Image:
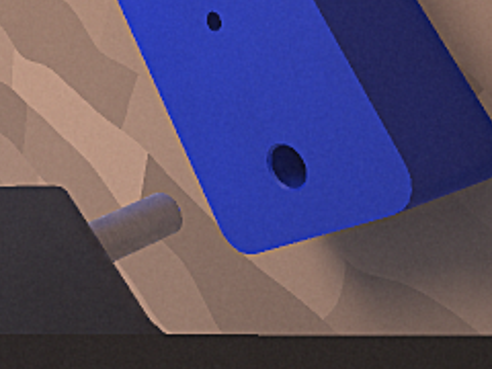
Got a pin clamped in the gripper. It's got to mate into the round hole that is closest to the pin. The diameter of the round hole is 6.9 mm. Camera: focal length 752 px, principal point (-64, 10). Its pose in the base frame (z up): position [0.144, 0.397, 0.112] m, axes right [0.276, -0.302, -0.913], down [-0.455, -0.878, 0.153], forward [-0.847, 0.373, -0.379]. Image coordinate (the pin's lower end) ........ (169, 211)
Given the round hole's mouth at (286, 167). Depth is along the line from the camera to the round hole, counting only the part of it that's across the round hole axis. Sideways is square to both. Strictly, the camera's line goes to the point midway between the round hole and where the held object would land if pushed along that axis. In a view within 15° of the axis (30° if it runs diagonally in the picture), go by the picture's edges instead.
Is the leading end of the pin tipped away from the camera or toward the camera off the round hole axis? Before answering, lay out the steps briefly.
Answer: If it were straight, the pin would be seen about 55° from end-on
It's seen about 49° from end-on
Its back end leans 55 - 49 = 6° toward the camera, so its leading end points away from the camera
=> away

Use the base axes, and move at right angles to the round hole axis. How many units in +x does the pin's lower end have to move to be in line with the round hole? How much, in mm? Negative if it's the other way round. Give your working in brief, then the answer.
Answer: Move down in the image ≈ -0.9 mm, along [-0.06, -1.00, 0.00]
Move away from the camera ≈ 6.6 mm, along [-1.00, 0.06, 0.00]
x: -0.9 × -0.06 + 6.6 × -1.0 = -6.5 mm
=> -6.5

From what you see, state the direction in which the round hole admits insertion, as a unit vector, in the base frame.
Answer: [0.00, 0.00, -1.00]

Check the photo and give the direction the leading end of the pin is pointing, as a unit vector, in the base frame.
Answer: [-0.10, 0.09, -0.99]

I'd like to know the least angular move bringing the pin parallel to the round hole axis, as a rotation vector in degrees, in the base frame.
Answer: [-5, -6, 0]

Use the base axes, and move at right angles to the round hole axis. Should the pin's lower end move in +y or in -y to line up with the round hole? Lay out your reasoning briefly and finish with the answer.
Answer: Move down in the image ≈ -0.9 mm, along [-0.06, -1.00, 0.00]
Move away from the camera ≈ 6.6 mm, along [-1.00, 0.06, 0.00]
y: -0.9 × -1.0 + 6.6 × 0.06 = 1.3 mm
=> +y

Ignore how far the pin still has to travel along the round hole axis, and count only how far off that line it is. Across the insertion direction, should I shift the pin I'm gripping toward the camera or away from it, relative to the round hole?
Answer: I should shift it away from the camera.

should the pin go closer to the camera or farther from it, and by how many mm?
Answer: farther from the camera, 6.6 mm
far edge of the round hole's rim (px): (271, 172)
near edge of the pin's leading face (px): (179, 207)
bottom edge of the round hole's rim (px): (295, 188)
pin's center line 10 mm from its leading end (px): (115, 235)
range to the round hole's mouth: 13.4 cm
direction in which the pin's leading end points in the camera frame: [0.85, -0.18, 0.49]
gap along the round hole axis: 28.5 mm
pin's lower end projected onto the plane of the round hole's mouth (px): (319, 163)
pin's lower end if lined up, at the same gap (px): (140, 213)
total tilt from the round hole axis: 7°
